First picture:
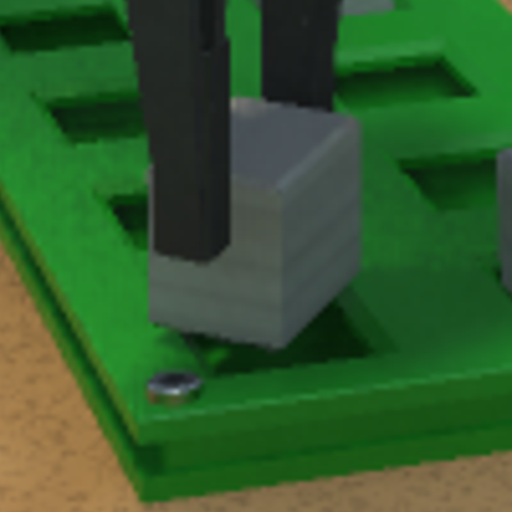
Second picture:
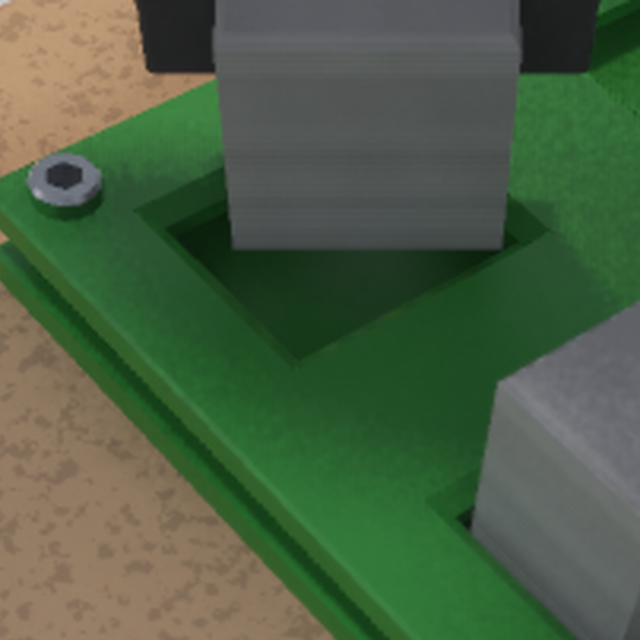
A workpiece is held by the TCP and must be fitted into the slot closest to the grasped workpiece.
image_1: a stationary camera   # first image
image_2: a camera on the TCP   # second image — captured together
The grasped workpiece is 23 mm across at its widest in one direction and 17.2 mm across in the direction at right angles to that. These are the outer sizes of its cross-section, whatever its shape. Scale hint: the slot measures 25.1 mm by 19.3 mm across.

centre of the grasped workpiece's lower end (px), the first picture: (256, 303)
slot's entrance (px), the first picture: (276, 323)
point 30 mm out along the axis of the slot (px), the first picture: (263, 78)
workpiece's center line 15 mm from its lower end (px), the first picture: (255, 185)
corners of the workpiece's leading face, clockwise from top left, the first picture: (158, 327), (236, 257), (351, 279), (277, 351)
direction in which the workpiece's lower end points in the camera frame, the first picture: [0.00, 0.98, 0.21]
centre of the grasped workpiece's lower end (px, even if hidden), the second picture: (367, 180)
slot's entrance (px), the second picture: (344, 220)
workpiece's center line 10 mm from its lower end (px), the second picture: (367, 83)
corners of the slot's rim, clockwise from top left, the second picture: (163, 213), (385, 105), (522, 227), (298, 347)
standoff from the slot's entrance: 1.5 mm
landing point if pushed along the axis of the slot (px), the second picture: (366, 194)
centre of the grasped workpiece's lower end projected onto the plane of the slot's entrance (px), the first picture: (256, 314)
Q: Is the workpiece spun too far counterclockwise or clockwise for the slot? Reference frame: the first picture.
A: Clockwise
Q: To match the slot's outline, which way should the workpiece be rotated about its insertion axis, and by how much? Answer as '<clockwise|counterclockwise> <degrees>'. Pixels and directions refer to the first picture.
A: counterclockwise 39
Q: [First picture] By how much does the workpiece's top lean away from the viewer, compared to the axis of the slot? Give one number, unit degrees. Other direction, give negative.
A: -5
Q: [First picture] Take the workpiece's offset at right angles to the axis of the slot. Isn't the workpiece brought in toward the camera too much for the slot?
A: No
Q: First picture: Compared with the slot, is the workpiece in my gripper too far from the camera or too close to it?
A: It's too far from the camera.
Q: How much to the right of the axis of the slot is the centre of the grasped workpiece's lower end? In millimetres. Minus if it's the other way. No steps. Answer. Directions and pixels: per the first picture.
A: -2.2
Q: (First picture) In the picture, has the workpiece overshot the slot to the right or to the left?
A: It has overshot to the left.
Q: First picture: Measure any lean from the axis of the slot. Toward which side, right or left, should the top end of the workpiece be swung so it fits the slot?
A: left
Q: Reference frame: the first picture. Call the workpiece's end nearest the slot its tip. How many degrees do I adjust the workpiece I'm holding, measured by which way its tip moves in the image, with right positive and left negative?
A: 2°
